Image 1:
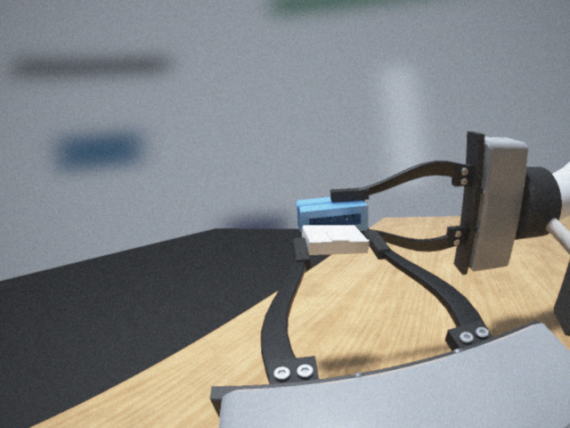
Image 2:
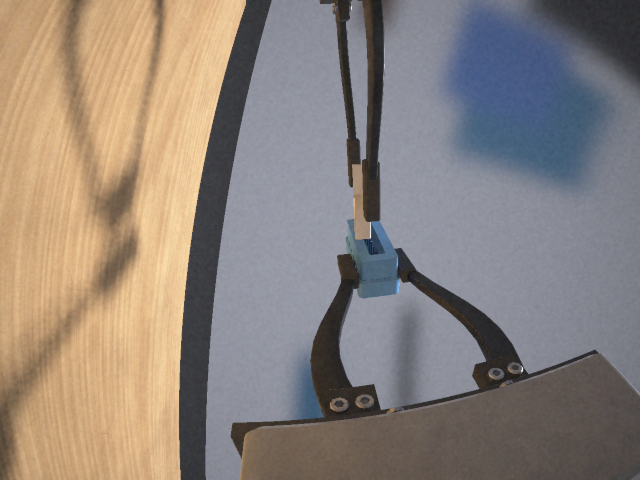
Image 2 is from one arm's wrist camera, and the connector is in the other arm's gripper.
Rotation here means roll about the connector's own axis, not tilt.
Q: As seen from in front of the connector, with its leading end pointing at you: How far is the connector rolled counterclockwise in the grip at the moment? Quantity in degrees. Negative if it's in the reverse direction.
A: +8
